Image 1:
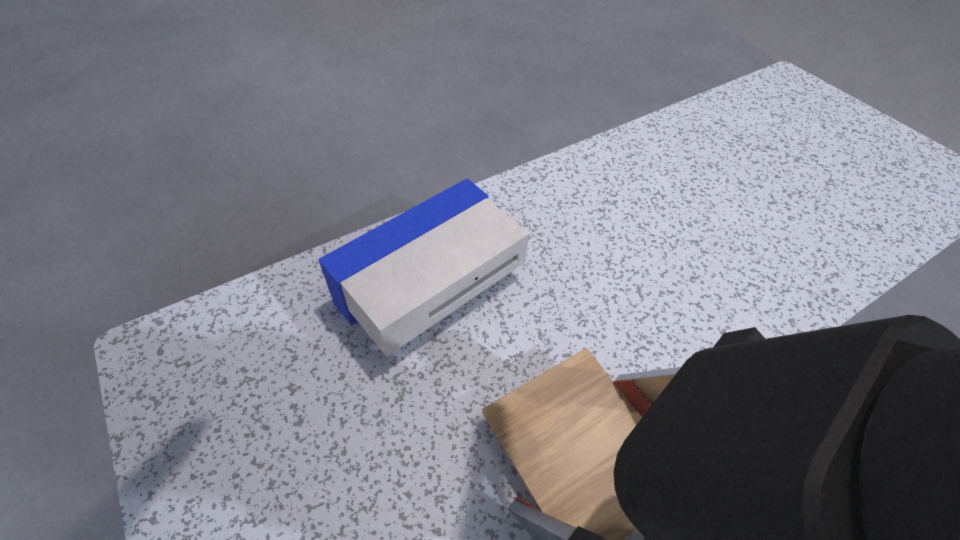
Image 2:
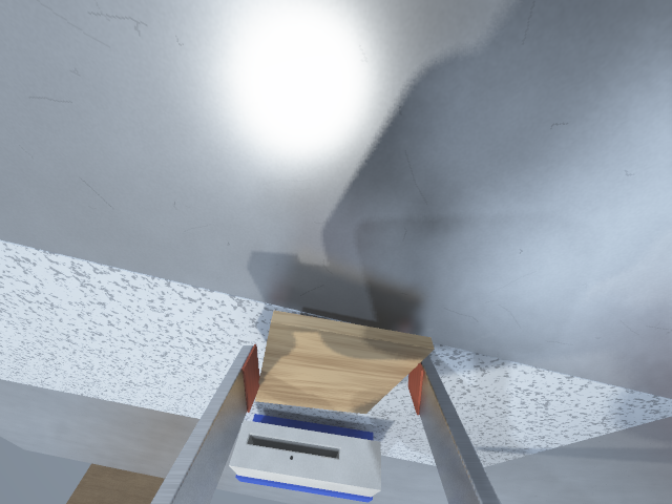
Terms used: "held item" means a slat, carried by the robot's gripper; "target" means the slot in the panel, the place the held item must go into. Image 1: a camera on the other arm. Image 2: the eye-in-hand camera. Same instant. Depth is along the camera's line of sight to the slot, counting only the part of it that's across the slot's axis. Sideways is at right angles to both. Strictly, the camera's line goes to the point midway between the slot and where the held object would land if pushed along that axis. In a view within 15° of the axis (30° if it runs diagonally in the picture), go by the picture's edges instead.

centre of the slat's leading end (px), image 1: (535, 379)
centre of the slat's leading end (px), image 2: (312, 403)
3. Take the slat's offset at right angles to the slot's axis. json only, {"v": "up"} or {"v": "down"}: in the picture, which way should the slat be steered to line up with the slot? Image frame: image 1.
{"v": "up"}
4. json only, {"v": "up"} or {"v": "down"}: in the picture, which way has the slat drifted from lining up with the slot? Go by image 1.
{"v": "down"}
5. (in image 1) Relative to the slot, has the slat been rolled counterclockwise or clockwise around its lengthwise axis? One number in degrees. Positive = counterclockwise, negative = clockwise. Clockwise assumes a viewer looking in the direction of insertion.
5.4
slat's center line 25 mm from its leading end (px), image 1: (566, 424)
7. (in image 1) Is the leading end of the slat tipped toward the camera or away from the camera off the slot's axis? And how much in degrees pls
2.9° away
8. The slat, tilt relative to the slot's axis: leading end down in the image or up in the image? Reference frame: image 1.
up
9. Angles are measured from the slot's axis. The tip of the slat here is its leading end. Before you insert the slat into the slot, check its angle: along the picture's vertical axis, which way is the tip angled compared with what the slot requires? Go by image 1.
Up
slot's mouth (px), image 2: (293, 446)
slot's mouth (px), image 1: (475, 285)
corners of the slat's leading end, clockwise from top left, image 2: (257, 391), (365, 404), (365, 414), (254, 401)
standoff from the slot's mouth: 55.0 mm
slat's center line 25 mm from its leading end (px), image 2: (324, 384)
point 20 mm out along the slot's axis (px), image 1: (501, 310)
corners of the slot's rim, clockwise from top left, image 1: (429, 313), (518, 254), (517, 260), (430, 319)
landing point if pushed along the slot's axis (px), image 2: (310, 432)
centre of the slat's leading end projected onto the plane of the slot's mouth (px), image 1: (462, 304)
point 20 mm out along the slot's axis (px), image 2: (293, 438)
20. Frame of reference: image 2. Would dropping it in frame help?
Yes
